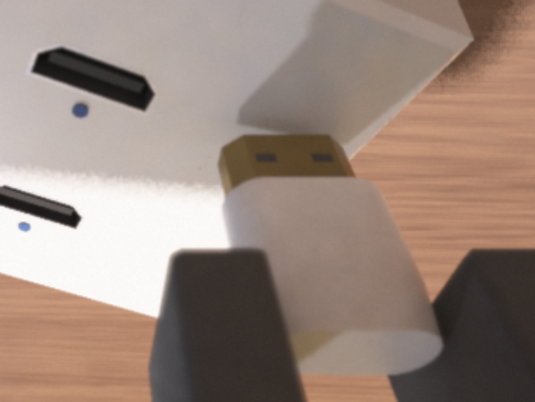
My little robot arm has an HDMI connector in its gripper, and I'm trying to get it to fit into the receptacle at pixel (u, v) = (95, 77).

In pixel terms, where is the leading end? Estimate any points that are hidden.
(280, 148)

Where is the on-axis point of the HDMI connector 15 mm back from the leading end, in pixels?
(313, 243)

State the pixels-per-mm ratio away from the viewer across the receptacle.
7.3

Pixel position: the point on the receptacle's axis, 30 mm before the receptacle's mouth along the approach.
(65, 300)

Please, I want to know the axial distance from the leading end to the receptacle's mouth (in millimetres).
2.0

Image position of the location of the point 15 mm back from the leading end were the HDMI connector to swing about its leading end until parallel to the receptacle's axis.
(292, 251)

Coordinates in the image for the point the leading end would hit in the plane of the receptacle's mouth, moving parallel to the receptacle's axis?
(279, 137)

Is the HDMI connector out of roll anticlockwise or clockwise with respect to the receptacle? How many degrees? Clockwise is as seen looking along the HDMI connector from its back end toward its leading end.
19° anticlockwise

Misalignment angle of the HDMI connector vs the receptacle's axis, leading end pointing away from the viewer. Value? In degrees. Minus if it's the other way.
4

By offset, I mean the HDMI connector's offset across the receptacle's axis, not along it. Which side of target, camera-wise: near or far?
Far.

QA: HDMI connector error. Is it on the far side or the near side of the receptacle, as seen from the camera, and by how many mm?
Far side, 10.0 mm

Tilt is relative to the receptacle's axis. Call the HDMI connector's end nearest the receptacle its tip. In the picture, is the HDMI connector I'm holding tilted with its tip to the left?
Yes
